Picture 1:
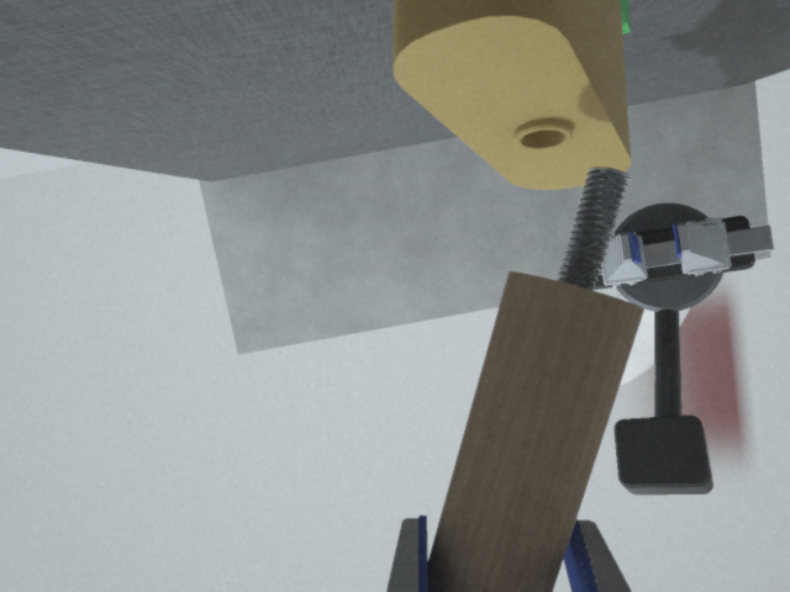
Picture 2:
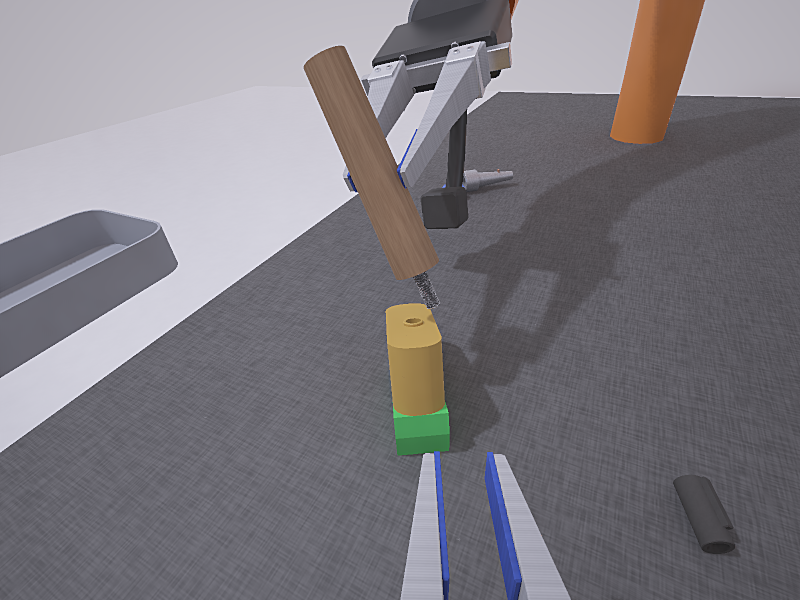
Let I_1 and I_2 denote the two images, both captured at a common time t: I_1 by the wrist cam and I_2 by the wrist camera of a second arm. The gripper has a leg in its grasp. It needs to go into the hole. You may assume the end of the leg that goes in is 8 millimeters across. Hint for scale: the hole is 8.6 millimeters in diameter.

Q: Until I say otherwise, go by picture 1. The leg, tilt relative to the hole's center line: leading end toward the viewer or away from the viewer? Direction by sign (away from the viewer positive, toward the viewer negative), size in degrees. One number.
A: -5
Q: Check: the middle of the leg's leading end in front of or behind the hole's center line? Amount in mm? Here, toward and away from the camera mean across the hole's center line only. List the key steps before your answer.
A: Picture 1: leading end at [610, 172], hole at [542, 139]
Picture 2: leading end at [433, 306], hole at [413, 320]
Let g be the gap along the axis, d the offset away from picture 1's camera, and s the offset to the right in picture 1
s ≈ 11.8 mm
In picture 1 it looks 7.2 mm out along the axis: 0.92 g + 0.4 d - 0.02 s = 7.2
In picture 2 it looks 7.2 mm out along the axis: 0.95 g - 0.32 d - 0.06 s = 7.2
Solving: g = 8.2 mm, d = -0.3 mm
Answer: in front, 0.3 mm
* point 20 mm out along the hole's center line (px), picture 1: [547, 240]
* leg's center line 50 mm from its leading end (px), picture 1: [532, 431]
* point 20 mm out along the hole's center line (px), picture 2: [410, 285]
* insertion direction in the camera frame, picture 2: [0.08, 0.95, 0.29]
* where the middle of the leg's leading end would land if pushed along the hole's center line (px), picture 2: [434, 320]
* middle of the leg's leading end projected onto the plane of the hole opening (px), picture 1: [607, 131]
